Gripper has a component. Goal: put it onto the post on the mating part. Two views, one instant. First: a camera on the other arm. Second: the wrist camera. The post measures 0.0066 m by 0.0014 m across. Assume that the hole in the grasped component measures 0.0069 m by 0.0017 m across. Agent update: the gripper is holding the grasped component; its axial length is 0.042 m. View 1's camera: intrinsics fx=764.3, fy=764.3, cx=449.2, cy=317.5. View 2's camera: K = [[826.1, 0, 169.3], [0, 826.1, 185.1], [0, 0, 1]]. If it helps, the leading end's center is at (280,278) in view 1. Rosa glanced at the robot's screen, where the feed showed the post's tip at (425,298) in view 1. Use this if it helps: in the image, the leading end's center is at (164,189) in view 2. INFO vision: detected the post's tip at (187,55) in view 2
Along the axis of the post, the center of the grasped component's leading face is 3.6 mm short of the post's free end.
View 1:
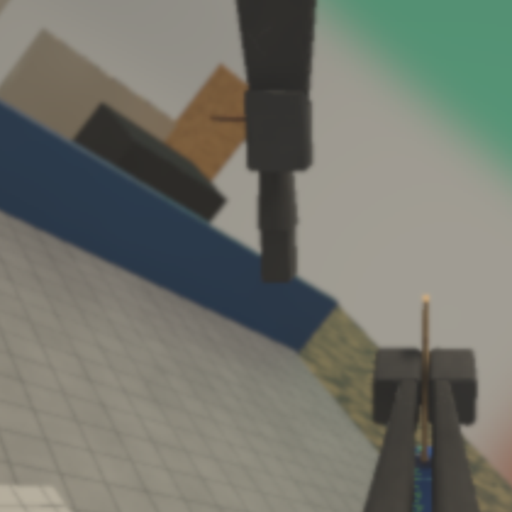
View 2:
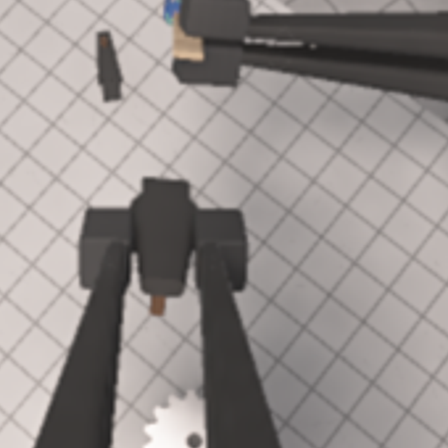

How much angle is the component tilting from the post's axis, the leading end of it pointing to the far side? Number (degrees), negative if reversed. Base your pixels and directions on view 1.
0
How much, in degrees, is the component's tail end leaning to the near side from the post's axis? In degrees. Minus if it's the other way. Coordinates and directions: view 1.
0
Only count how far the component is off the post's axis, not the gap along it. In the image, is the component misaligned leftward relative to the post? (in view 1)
Yes
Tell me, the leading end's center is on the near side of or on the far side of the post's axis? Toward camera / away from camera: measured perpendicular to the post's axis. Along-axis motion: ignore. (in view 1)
far side
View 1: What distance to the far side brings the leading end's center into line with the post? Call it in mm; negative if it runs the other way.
-4.0
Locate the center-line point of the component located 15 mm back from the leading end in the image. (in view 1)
(277,206)
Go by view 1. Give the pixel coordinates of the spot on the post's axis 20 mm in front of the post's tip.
(426,201)
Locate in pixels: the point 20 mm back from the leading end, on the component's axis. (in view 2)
(163,230)
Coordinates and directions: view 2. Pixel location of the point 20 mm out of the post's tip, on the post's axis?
(188,84)
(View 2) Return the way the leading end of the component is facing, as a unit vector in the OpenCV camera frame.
[0.00, -0.42, 0.91]
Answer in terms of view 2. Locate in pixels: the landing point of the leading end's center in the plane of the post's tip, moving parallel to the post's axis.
(165,182)
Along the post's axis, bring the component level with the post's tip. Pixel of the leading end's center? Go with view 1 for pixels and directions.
(280,295)
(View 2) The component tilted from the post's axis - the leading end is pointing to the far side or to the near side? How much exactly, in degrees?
0 degrees
